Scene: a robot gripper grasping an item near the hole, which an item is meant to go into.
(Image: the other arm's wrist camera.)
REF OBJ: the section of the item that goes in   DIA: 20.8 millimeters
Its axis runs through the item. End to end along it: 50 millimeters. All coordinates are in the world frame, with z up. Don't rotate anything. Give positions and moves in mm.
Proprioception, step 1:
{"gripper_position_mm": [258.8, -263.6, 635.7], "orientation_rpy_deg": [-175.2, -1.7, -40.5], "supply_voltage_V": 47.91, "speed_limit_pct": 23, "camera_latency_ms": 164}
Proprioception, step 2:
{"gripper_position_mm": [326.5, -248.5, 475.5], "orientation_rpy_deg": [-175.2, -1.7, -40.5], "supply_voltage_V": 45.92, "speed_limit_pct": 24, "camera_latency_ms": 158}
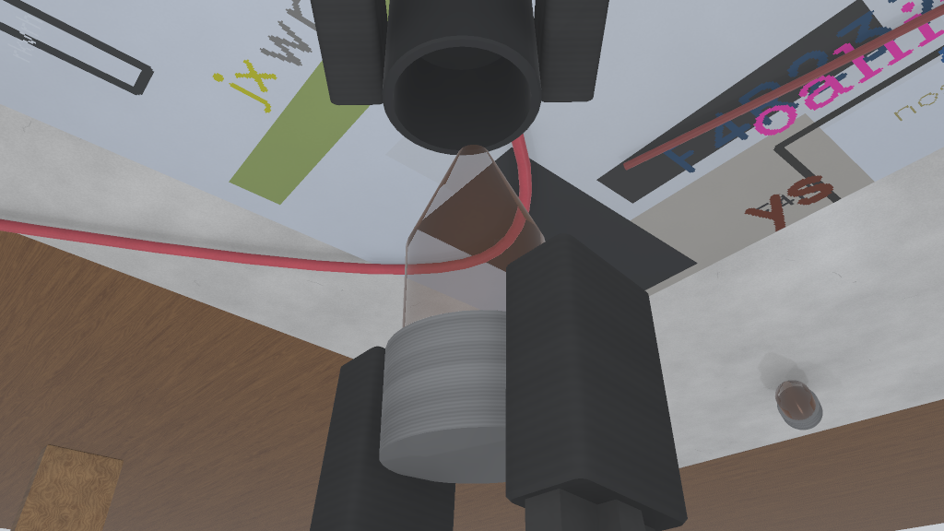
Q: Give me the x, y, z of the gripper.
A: [326.5, -248.5, 475.5]

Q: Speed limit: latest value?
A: 24%
